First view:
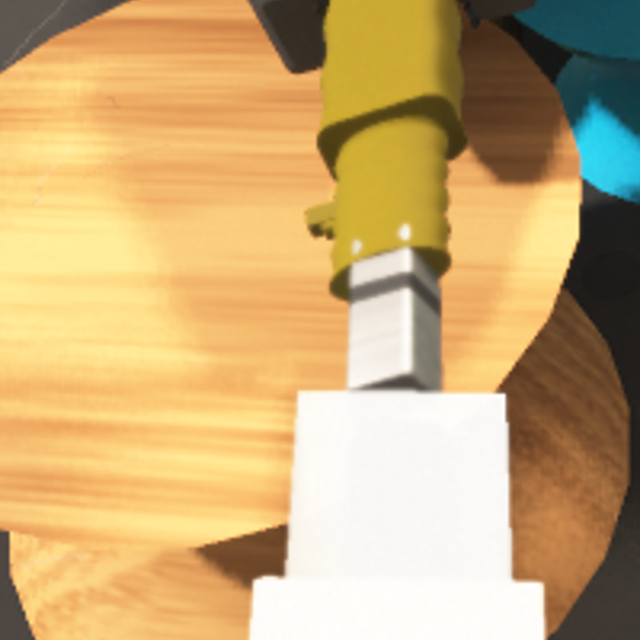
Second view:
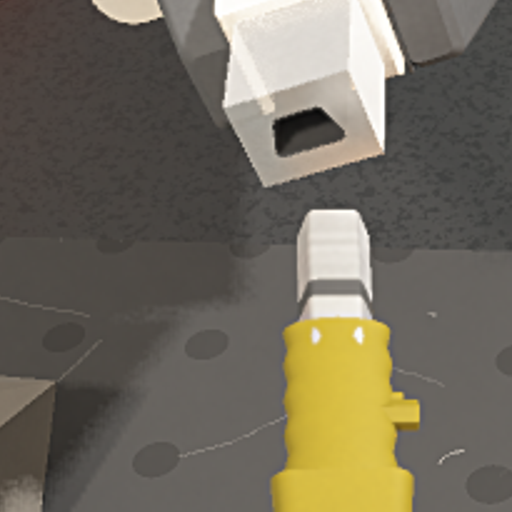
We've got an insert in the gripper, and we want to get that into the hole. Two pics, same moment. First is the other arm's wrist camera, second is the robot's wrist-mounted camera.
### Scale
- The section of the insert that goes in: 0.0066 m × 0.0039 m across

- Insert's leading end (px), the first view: [388, 398]
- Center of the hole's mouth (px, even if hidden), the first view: [401, 441]
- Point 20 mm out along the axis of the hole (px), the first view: [406, 207]
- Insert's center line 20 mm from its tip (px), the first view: [390, 212]
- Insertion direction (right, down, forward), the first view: [-0.02, 0.78, -0.63]
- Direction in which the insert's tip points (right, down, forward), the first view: [-0.01, 0.69, -0.72]
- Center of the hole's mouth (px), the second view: [304, 131]
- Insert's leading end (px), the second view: [332, 224]
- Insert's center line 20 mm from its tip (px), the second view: [339, 401]
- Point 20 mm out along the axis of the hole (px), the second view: [294, 278]
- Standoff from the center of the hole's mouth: 8 mm
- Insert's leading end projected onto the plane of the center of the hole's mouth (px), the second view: [335, 172]
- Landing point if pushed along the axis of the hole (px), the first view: [385, 491]
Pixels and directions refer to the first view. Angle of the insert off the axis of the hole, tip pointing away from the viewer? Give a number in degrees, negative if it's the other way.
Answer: -7
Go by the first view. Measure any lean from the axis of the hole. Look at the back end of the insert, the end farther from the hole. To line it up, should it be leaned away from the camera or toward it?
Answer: Toward it
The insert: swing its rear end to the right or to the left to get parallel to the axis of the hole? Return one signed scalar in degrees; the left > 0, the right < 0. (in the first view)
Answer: -1
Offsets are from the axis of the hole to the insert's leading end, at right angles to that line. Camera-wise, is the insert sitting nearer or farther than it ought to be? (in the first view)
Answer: farther
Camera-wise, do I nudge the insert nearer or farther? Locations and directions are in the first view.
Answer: nearer
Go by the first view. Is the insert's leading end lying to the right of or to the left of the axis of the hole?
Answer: Left
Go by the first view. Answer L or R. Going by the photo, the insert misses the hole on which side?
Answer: L
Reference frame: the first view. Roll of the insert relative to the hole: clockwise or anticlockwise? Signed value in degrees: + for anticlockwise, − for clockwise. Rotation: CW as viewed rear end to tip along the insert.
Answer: -21
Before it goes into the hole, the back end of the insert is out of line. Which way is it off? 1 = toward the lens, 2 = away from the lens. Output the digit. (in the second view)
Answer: 2
